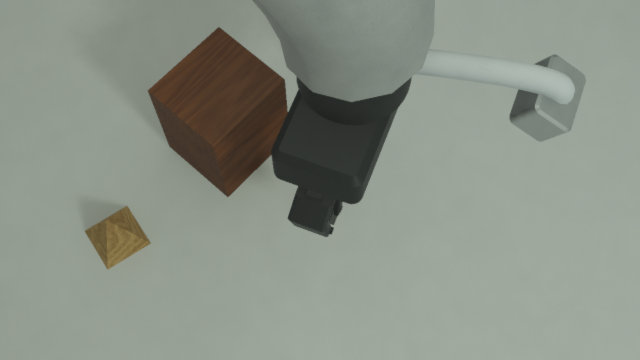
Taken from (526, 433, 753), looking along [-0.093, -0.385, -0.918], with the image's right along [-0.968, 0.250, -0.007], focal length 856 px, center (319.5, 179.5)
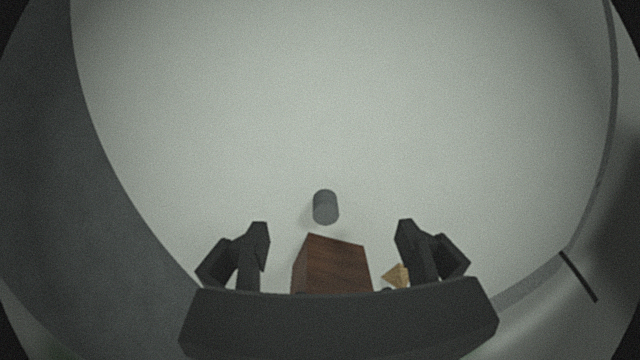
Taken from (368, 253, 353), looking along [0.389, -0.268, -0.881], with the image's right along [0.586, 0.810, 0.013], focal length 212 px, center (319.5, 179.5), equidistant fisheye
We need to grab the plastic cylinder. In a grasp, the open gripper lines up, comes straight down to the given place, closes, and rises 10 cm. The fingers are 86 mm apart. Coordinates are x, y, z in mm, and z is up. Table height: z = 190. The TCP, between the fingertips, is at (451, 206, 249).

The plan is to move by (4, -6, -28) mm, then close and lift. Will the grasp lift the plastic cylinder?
No
